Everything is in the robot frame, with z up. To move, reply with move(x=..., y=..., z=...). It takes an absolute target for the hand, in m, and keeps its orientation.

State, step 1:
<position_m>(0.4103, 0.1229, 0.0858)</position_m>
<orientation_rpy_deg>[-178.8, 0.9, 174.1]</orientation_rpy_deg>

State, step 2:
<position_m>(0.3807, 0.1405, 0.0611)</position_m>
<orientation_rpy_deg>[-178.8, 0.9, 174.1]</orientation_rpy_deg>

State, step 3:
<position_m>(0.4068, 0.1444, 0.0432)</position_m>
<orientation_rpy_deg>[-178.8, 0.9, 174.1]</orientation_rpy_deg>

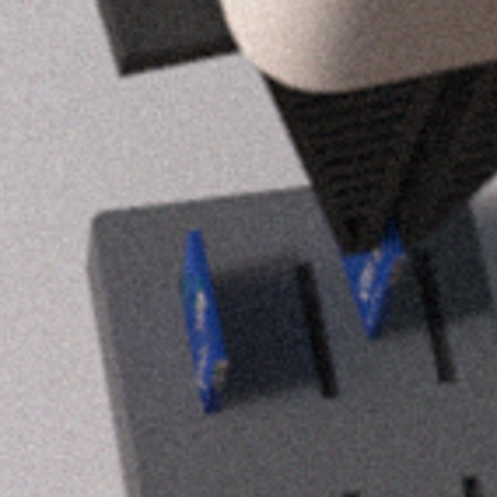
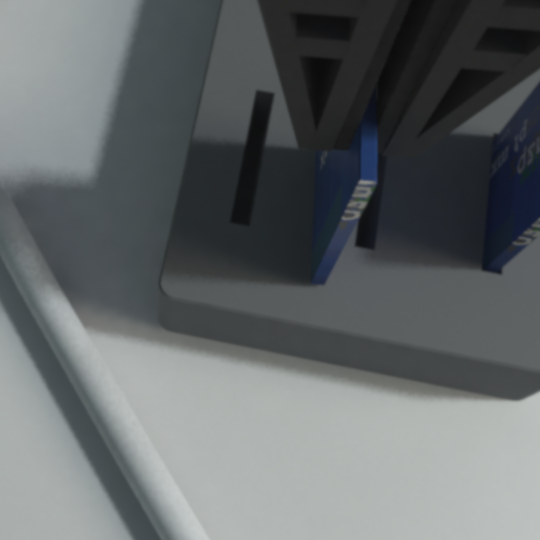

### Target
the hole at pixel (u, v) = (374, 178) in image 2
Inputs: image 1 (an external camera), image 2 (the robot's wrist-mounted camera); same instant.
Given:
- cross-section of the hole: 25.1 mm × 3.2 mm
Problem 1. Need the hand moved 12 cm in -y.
move(x=0.4068, y=0.0244, z=0.0432)

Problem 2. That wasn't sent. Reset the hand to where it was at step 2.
move(x=0.3807, y=0.1405, z=0.0611)

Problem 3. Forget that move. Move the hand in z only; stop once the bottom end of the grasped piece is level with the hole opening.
move(x=0.4068, y=0.1444, z=0.0428)
